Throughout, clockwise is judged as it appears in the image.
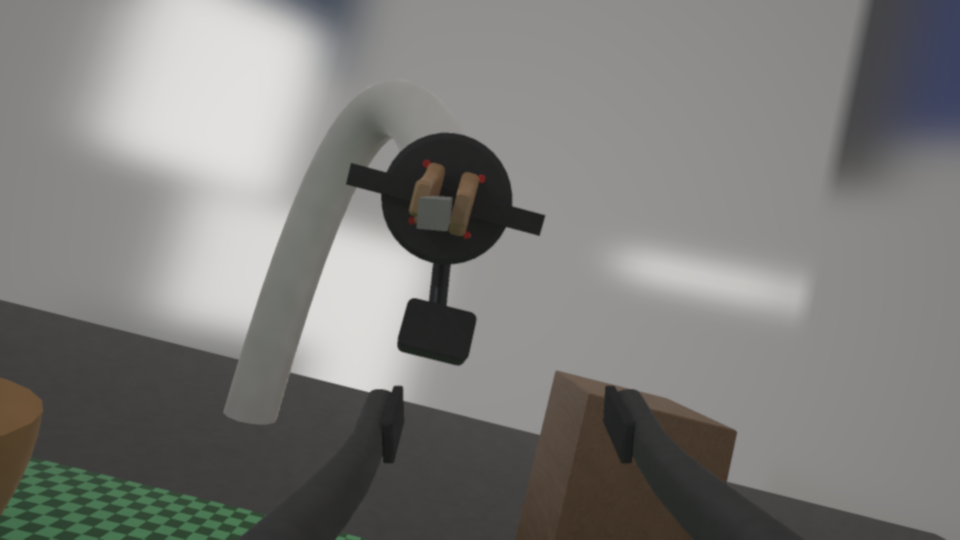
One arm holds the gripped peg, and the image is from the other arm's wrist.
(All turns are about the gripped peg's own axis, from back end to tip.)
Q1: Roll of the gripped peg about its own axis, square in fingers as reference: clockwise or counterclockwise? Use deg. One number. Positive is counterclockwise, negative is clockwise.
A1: 10

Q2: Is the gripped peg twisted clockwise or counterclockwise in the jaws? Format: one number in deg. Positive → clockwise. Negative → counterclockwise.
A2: -10
